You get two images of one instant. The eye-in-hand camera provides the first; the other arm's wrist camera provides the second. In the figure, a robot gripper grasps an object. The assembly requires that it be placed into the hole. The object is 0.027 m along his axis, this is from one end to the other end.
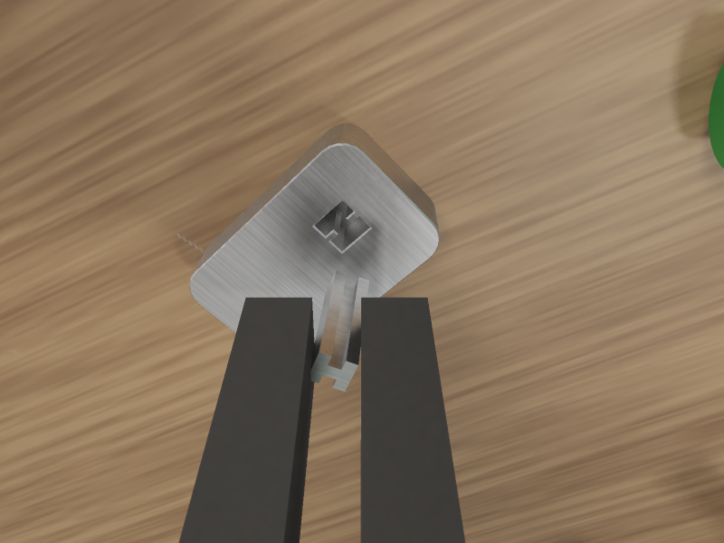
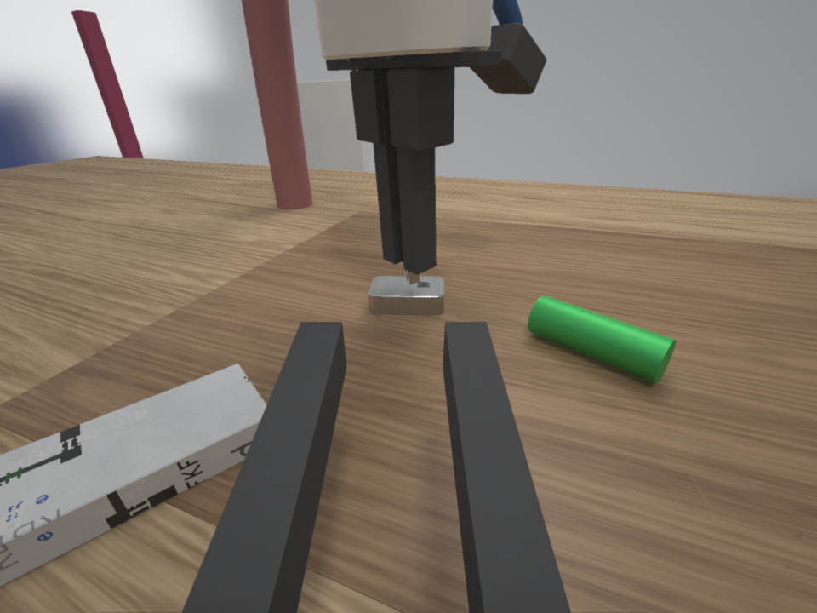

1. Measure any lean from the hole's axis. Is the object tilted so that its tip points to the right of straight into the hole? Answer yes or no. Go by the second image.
yes
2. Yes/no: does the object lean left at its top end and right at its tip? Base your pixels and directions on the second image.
yes
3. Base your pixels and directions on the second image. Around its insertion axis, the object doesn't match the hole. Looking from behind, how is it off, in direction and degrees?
Counter-clockwise by 25°
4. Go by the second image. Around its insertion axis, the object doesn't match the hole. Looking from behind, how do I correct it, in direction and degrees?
Clockwise by 25°
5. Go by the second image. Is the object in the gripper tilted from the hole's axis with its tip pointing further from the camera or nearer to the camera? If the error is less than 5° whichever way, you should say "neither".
neither
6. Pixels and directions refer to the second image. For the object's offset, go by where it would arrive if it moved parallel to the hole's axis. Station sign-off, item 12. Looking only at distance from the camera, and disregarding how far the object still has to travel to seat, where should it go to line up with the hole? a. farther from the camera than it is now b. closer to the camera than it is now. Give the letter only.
a
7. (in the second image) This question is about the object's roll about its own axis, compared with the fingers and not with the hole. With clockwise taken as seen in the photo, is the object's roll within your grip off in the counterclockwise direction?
No
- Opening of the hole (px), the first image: (342, 227)
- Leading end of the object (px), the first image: (347, 287)
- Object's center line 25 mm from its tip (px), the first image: (333, 366)
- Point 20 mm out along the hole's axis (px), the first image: (335, 269)
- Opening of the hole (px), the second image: (423, 284)
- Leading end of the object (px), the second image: (413, 281)
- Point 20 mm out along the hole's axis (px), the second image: (423, 259)
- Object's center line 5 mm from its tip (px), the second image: (412, 274)
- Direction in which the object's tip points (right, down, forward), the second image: [0.15, 0.85, 0.50]
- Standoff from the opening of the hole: 7 mm
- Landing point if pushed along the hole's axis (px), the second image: (413, 290)
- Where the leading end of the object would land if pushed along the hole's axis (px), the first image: (348, 272)
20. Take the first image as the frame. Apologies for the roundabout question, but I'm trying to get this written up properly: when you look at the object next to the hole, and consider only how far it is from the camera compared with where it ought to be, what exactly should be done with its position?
Move it closer to the camera
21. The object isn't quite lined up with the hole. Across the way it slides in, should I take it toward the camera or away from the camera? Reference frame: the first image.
toward
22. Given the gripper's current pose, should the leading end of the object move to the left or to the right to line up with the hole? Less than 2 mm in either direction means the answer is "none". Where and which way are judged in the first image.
Left
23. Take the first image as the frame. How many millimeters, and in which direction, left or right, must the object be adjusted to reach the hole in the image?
3 mm, left
